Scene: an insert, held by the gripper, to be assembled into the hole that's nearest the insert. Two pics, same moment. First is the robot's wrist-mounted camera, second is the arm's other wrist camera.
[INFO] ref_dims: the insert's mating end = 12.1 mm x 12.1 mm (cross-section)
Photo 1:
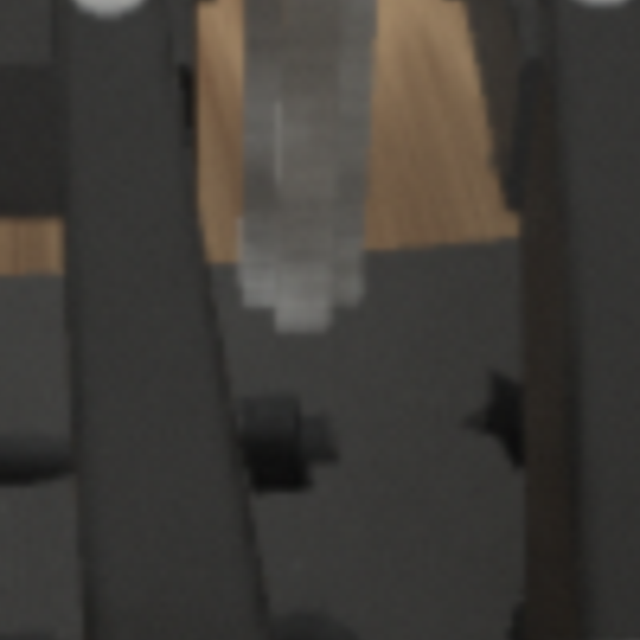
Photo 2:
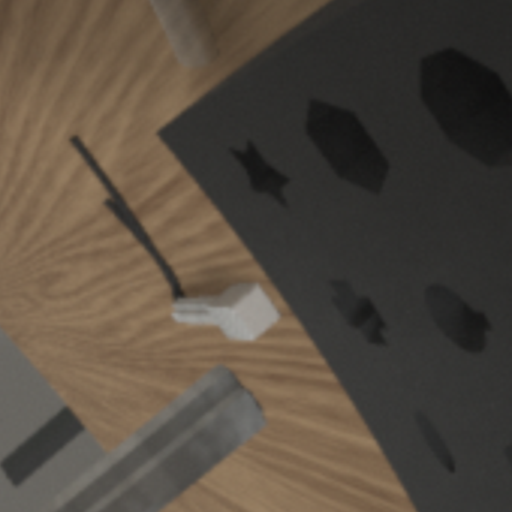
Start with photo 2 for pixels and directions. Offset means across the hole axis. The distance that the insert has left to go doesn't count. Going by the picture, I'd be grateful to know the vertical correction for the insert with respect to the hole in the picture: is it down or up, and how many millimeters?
Down, 3 mm
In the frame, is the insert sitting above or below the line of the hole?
Above
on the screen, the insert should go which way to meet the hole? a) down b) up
a
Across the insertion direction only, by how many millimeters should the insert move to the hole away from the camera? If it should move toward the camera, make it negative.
-2 mm
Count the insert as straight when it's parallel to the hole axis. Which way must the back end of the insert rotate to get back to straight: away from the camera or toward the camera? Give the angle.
Toward the camera, 6°
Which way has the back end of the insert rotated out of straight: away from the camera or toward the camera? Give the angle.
Away from the camera, 6°
